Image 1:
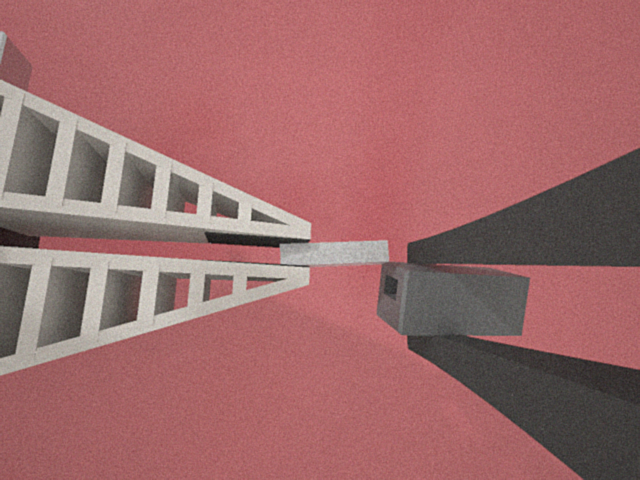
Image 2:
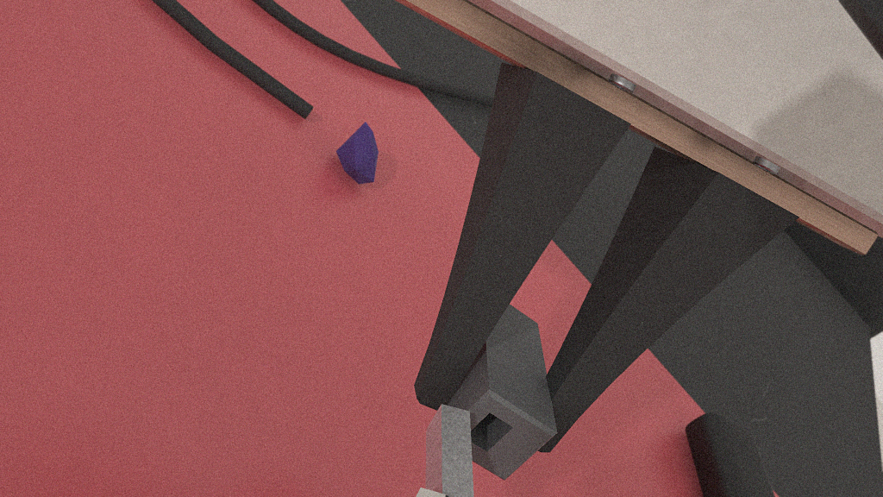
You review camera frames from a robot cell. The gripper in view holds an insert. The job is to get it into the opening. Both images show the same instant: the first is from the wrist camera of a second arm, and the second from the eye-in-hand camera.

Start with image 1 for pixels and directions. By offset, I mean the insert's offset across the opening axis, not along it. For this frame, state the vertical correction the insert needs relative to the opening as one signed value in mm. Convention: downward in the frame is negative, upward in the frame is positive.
-10 mm

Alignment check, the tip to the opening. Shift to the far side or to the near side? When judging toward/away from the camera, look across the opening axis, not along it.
Far side

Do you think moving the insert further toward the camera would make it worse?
Yes

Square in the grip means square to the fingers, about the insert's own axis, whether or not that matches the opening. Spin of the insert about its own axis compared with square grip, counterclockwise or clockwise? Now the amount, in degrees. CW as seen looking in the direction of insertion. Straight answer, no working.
0.3° clockwise

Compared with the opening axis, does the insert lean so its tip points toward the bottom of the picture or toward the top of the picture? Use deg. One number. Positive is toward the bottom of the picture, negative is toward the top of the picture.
-5.5

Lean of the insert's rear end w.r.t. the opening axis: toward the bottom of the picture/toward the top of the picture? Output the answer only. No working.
Down

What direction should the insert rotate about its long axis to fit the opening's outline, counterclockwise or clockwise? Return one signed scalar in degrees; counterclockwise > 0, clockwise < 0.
-16.0

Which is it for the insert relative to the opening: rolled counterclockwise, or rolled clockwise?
Counterclockwise

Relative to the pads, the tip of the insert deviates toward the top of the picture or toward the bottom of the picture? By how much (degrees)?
4.5° up

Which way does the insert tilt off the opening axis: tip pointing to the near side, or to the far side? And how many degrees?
7.8° to the near side
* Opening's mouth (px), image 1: (390, 287)
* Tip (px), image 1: (384, 252)
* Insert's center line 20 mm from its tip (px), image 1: (319, 255)
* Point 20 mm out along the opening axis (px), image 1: (328, 284)
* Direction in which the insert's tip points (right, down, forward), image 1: [0.99, -0.03, 0.11]
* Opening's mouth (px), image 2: (488, 432)
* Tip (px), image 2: (447, 420)
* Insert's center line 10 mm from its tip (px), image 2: (448, 461)
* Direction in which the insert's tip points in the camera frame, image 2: [-0.02, -0.60, 0.80]
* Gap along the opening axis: 3 mm
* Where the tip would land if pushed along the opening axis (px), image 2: (447, 410)
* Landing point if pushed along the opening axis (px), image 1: (393, 253)
